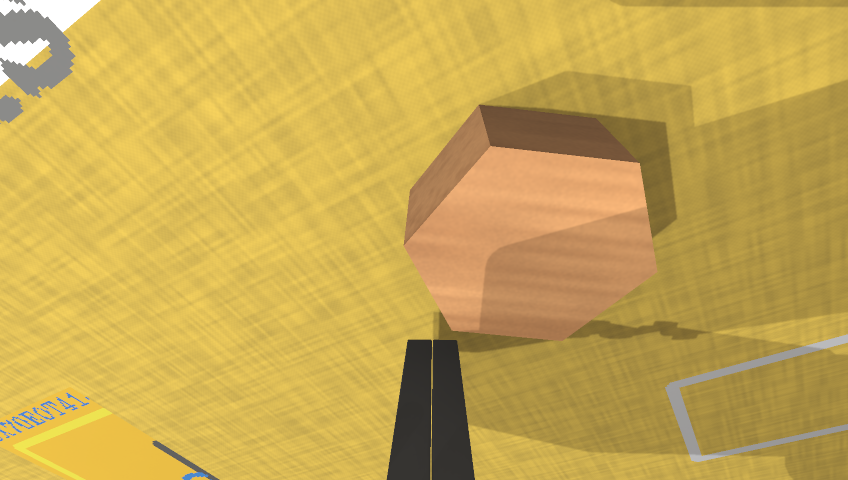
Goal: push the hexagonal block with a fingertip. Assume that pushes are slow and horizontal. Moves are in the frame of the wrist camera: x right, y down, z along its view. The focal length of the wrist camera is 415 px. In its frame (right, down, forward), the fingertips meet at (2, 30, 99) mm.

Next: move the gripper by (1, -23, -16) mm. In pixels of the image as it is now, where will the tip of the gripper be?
(437, 275)

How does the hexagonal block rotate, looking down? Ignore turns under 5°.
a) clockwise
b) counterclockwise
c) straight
a
